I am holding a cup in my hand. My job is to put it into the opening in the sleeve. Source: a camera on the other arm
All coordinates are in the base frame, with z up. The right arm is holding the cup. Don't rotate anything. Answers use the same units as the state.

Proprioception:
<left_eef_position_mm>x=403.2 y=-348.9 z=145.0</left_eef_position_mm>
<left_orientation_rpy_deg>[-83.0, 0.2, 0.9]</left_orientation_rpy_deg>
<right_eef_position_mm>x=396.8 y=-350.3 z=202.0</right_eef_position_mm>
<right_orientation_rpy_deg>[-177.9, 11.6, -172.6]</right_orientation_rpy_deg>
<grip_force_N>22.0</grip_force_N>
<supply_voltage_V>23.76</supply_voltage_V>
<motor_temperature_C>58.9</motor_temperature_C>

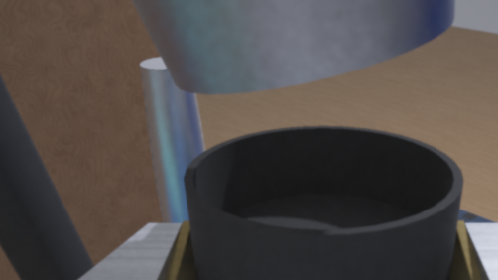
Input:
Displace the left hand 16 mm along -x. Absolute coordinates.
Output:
x=387.2 y=-348.9 z=145.0
